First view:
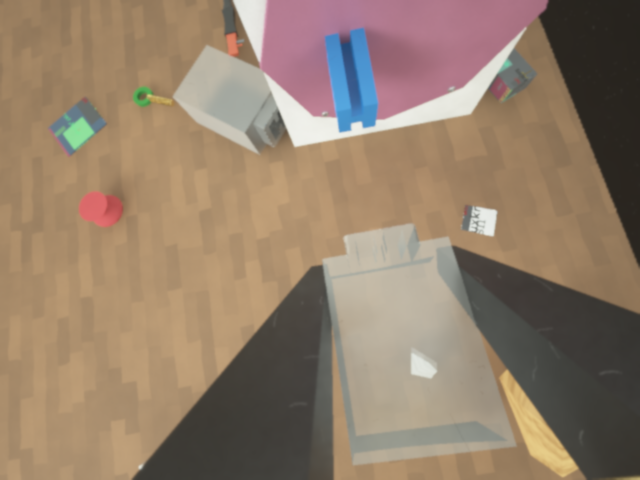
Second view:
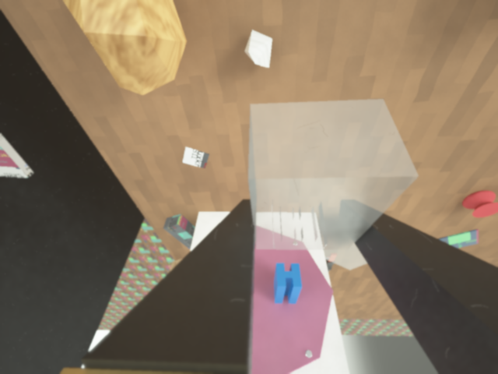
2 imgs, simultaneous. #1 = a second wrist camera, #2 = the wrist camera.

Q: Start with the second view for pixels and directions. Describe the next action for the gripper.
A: Swing the held object's rear end 11 degrees to the far side, pivoting on its leading end. Shift the held object 1.8 mm right and 5.4 mm to the near side. Then slide it straight on.
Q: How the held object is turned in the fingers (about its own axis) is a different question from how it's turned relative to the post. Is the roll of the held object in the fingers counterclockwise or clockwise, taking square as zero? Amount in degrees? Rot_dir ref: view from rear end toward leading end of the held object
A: 0 degrees
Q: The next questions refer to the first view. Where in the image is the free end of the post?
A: (357, 119)
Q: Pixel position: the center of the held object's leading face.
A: (377, 241)
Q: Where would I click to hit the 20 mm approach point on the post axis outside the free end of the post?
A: (363, 157)
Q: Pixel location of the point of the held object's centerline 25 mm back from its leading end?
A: (389, 294)
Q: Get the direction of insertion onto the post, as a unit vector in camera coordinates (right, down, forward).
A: [-0.13, -0.97, 0.18]
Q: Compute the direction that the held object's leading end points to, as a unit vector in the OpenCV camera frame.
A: [-0.14, -0.92, 0.37]
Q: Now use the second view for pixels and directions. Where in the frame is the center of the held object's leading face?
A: (296, 226)
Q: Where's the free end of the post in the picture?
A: (288, 274)
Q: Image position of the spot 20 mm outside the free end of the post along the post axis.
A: (291, 263)
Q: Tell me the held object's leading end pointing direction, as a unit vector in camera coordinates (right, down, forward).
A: [0.06, 0.54, 0.84]
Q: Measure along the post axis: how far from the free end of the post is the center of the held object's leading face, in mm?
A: 59.9 mm
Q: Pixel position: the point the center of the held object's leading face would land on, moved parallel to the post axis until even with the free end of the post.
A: (287, 267)
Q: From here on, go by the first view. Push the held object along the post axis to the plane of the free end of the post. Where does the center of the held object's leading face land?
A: (357, 125)
